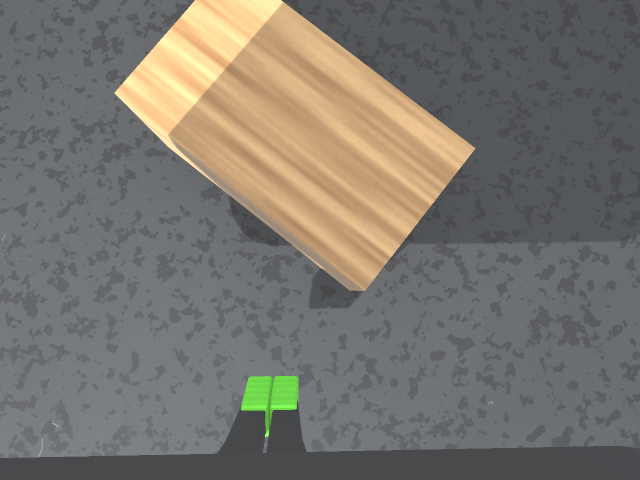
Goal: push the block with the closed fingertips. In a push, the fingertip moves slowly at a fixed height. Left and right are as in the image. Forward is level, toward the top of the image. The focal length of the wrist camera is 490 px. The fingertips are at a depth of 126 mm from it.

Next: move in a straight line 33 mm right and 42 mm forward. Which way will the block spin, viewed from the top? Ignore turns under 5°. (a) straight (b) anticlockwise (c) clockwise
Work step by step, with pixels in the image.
The push goes from (273, 389) to (397, 228).
In the image, it goes mostly up.
The center of mass is at (297, 148).
The push's line passes right of the center of mass.
Pushing up, right of the center of mass, turns it counterclockwise.
Answer: b

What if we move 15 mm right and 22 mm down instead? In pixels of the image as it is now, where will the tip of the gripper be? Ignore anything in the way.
(328, 374)

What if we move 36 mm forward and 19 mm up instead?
(268, 244)

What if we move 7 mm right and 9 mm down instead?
(301, 382)
